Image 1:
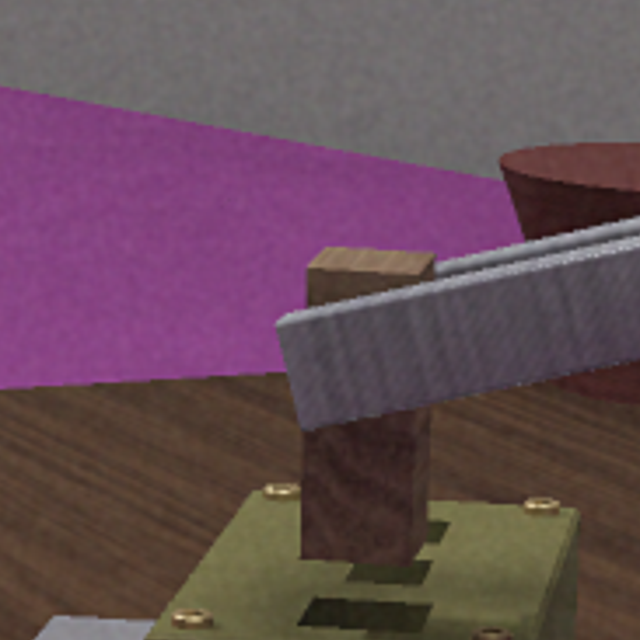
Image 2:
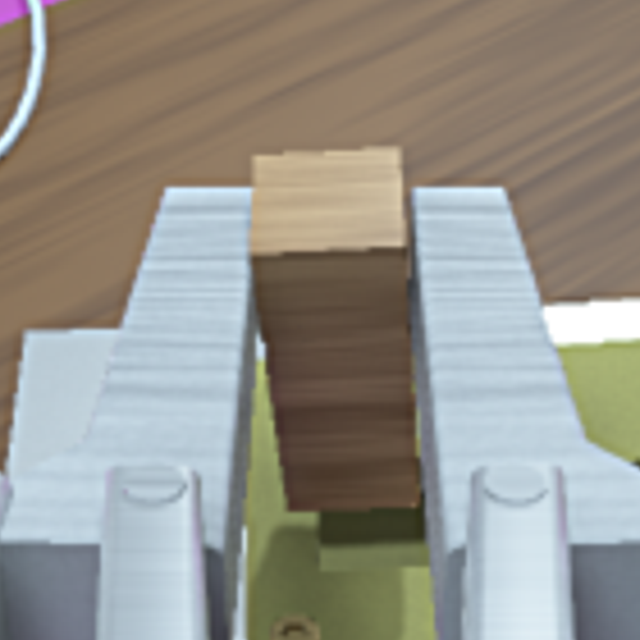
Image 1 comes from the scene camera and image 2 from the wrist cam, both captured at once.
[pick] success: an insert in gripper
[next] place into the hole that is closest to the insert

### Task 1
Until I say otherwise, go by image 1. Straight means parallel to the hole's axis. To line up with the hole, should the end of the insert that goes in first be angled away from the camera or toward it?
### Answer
toward
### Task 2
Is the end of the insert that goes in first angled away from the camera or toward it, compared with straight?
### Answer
away
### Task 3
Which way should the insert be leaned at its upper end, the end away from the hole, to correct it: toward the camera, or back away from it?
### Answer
Back away from it
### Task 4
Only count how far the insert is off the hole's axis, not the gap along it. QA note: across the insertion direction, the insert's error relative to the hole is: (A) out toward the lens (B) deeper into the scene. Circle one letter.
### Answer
A
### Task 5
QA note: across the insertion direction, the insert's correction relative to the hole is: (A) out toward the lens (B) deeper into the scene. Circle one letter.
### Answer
B
